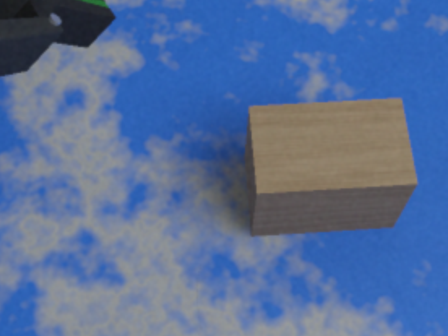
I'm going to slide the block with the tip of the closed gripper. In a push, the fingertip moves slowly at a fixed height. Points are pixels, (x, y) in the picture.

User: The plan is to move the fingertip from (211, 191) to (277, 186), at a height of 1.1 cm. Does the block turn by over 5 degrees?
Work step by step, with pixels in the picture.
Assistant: In the picture, it goes mostly right.
The center of mass is at (324, 169). Projected to the push's height, it's at (319, 184).
The push's line passes through the center of mass.
Pushing right, through the center of mass, slides it with almost no turn.
Answer: No.
